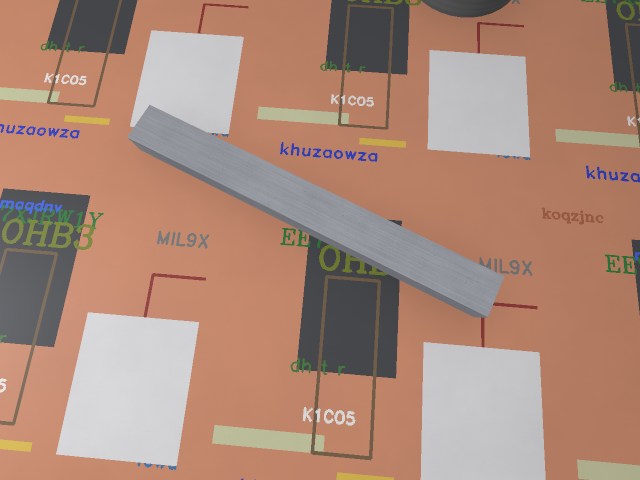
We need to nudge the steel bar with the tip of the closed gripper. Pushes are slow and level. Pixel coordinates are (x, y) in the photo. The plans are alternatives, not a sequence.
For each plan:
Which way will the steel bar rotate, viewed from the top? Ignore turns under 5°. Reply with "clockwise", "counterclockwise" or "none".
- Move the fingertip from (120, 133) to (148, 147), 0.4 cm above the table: none
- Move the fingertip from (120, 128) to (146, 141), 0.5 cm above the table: none
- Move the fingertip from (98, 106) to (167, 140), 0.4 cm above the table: none
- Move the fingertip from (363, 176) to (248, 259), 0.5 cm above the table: clockwise
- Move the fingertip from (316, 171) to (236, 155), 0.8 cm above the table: none
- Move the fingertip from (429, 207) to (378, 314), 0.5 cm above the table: clockwise
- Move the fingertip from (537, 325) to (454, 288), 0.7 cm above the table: none
